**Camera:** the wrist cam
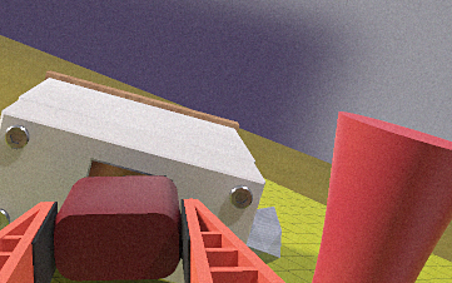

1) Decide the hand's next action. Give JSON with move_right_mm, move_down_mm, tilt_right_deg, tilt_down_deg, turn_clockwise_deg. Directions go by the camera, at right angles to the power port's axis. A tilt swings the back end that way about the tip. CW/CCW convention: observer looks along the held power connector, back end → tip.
{"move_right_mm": -0.2, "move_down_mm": 0.0, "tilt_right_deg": 0, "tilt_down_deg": 2, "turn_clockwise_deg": 16}
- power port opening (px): [126, 191]
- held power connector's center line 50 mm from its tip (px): [116, 247]
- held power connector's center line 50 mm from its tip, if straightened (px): [116, 254]
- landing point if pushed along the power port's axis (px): [126, 191]
